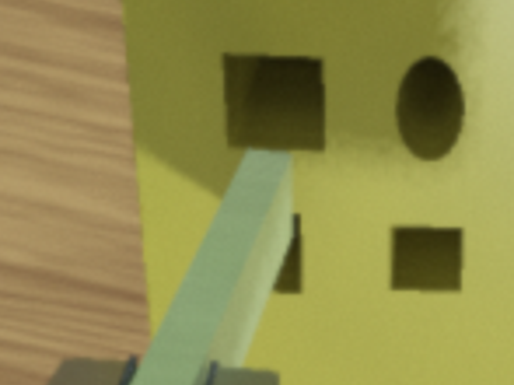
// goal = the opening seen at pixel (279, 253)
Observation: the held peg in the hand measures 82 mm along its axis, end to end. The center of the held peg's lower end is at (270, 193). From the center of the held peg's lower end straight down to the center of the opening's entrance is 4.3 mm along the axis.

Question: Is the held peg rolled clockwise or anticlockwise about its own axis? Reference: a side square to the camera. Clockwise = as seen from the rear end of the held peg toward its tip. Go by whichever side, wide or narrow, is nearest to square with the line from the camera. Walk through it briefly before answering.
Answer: Across its tip, its midline runs from (248, 191) to (292, 195)
Square to the camera, that would run from (249, 184) to (290, 202)
So it's rolled about 21° anticlockwise
Final answer: anticlockwise

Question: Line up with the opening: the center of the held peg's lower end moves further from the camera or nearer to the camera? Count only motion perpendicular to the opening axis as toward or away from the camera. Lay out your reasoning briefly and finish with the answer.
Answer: Tip at (270, 193), opening at (279, 253)
Gap along the axis ≈ 4.3 mm
Pushed straight in, it lands at (273, 181)
Its miss has a component of 68.2 px nearer to the camera
Scale that way ≈ 6.1 px/mm
Offset = 68.2 / 6.1 = 11.2 mm
Final answer: further

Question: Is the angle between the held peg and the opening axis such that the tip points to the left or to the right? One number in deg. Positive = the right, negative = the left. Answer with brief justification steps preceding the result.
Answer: Tip at (270, 193)
50 mm back along its center line: (190, 375)
If it were straight, that would be at (216, 376)
The difference has a component of 26.1 px to the left
At about 8.99 px/mm, that's 26.1 / 8.99 = 2.9 mm
Its rear end leans asin(2.9 / 50) = 3° that way, so its tip points to the right
Final answer: 3

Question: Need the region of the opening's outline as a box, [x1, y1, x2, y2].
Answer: [255, 212, 303, 294]

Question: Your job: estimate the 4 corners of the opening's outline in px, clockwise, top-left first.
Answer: (255, 212), (301, 214), (303, 294), (259, 292)

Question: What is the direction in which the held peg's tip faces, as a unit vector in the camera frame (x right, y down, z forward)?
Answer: [0.05, -0.52, 0.85]

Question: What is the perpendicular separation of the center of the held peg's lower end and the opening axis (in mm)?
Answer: 11.7
